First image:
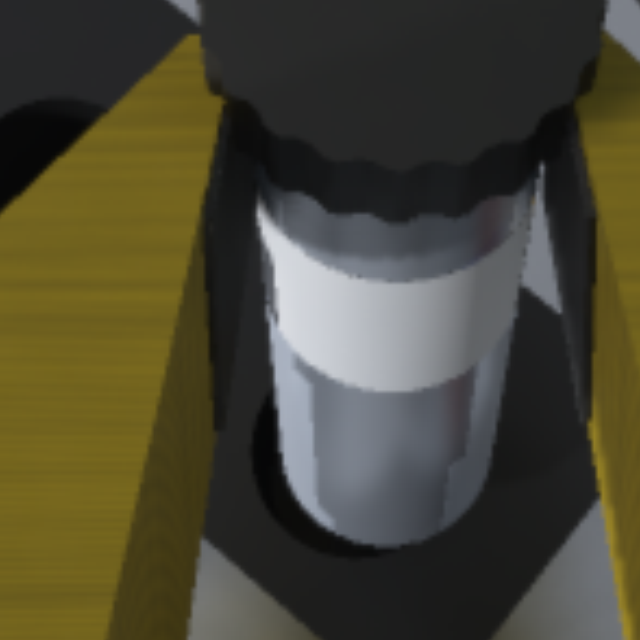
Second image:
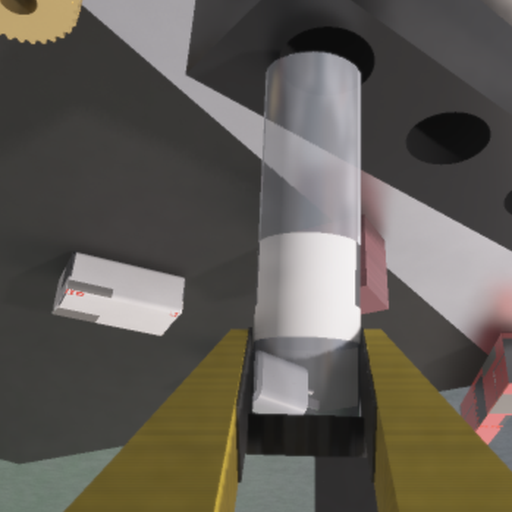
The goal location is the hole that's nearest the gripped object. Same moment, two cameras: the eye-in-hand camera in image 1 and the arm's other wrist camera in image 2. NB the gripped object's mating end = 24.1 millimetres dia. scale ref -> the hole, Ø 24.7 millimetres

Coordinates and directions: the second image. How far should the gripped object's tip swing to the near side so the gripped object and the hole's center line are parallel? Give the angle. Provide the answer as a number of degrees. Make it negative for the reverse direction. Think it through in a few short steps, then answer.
If it were straight, the gripped object would be seen about 46° from end-on
It's seen about 61° from end-on
Its back end leans 61 - 46 = 15° to the far side, so its tip points to the near side
Answer: -15
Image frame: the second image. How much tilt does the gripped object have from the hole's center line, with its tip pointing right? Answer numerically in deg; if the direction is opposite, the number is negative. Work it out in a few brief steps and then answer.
Tip at (313, 73)
50 mm back along its center line: (308, 264)
If it were straight, that would be at (312, 242)
The difference has a component of 4.5 px left
At about 4.42 px/mm, that's 4.5 / 4.42 = 1.0 mm
Its back end leans asin(1.0 / 50) = 1° that way, so its tip points right
Answer: 1
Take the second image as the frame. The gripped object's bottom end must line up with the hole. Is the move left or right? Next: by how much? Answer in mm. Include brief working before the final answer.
Tip at (313, 73), hole at (327, 63)
Gap along the axis ≈ 3.8 mm
Pushed straight in, it lands at (313, 62)
Its miss has a component of 13.6 px left
Scale that way ≈ 3.88 px/mm
Offset = 13.6 / 3.88 = 3.5 mm
Answer: right, 3.5 mm
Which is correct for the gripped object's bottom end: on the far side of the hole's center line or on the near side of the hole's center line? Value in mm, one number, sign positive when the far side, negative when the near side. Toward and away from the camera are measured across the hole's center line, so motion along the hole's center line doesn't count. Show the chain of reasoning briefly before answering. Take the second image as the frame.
Tip at (313, 73), hole at (327, 63)
Gap along the axis ≈ 3.8 mm
Pushed straight in, it lands at (313, 62)
Its miss has a component of 0.2 px to the near side
Scale that way ≈ 2.8 px/mm
Offset = 0.2 / 2.8 = 0.1 mm
Answer: -0.1
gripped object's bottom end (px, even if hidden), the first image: (386, 445)
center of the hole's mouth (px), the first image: (356, 449)
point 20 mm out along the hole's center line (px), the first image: (353, 430)
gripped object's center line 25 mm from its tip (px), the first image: (389, 359)
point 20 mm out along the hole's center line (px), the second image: (327, 123)
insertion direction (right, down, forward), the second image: [0.01, -0.85, 0.53]
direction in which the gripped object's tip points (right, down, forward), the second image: [0.02, -0.96, 0.30]
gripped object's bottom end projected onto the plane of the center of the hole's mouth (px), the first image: (386, 448)
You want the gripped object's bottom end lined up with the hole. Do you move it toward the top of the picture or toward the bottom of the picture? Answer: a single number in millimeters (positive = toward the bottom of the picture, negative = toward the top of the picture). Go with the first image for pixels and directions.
0.0
